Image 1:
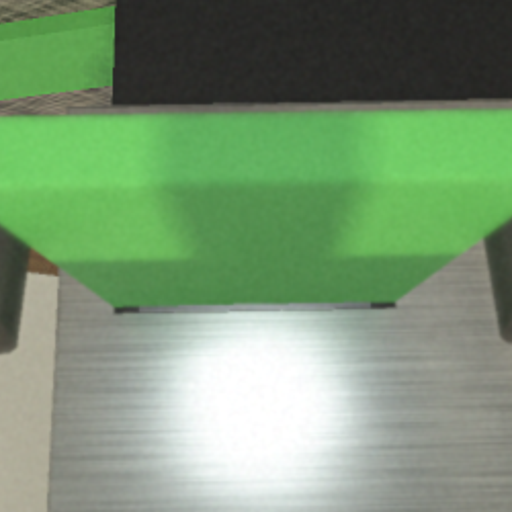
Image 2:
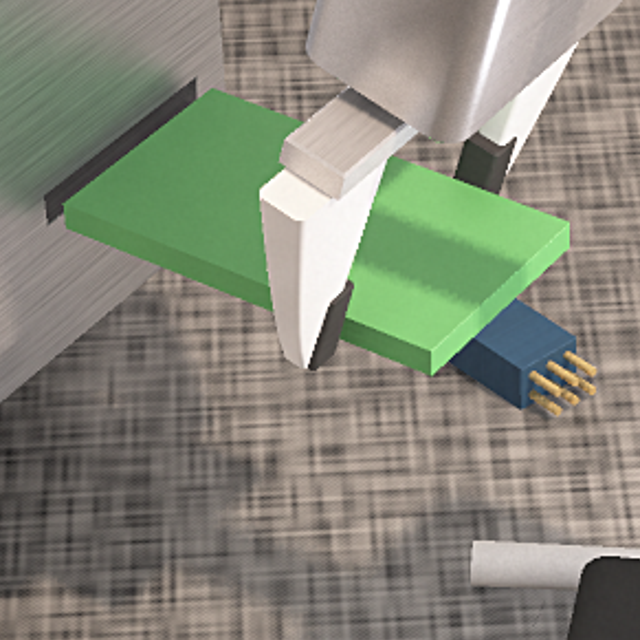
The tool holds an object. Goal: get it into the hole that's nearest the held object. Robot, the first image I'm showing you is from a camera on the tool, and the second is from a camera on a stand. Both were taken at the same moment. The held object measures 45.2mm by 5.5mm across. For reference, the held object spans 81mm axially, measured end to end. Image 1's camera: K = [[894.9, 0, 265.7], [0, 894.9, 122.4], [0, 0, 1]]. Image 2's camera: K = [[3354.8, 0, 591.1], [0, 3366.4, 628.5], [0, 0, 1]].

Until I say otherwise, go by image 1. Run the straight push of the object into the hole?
Yes. It's lined up and straight, so slide it straight in.
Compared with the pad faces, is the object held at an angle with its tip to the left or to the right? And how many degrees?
Left, 0.6°
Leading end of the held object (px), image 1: [254, 287]
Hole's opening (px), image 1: [255, 290]
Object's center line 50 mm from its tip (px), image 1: [256, 227]
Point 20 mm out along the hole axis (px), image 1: [254, 272]
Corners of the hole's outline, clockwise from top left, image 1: [115, 273], [393, 268], [395, 307], [114, 312]
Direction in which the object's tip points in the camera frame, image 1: [-0.02, 0.30, 0.95]
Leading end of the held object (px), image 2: [139, 156]
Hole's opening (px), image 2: [123, 149]
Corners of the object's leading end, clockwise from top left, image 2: [62, 203], [211, 87], [213, 111], [65, 227]
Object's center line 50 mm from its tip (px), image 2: [359, 242]
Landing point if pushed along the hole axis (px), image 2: [123, 150]
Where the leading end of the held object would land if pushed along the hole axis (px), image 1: [254, 290]
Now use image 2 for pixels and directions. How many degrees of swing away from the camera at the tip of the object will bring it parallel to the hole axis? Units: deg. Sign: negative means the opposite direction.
-0.3
